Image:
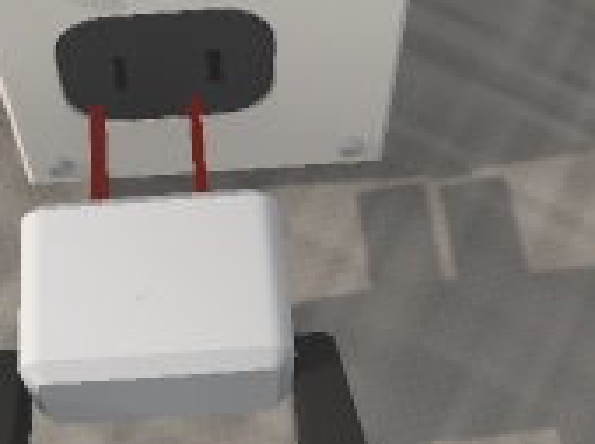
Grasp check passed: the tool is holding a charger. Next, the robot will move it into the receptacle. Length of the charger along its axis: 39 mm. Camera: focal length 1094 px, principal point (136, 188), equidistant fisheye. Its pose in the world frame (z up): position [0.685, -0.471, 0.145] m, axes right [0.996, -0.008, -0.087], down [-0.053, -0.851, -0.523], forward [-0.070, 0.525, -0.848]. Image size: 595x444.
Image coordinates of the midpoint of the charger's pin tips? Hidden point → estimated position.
(146, 114)
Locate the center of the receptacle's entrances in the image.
(166, 69)
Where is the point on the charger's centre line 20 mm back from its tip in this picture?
(153, 248)
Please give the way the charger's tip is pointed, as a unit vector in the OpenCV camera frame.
[-0.04, -0.85, 0.53]
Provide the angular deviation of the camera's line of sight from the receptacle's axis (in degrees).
52.1
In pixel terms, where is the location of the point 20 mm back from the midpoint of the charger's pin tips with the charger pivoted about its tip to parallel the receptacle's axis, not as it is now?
(151, 249)
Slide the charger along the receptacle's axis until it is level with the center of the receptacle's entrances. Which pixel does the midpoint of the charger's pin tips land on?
(145, 87)
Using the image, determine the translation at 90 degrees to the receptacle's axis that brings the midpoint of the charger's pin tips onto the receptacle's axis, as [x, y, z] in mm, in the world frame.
[3.1, 0.1, 3.4]
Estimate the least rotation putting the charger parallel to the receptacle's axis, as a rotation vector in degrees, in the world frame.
[0, 0, -1]
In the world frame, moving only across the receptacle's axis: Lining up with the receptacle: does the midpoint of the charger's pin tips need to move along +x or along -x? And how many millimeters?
3.1 mm +x
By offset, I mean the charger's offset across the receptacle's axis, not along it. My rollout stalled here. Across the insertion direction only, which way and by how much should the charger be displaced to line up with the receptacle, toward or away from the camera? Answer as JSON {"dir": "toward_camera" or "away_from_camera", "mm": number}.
{"dir": "toward_camera", "mm": 3.6}
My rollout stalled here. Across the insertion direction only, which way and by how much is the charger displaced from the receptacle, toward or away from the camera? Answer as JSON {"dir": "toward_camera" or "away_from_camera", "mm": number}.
{"dir": "away_from_camera", "mm": 3.6}
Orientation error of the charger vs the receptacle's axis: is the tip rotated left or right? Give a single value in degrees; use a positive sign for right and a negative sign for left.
-0.6
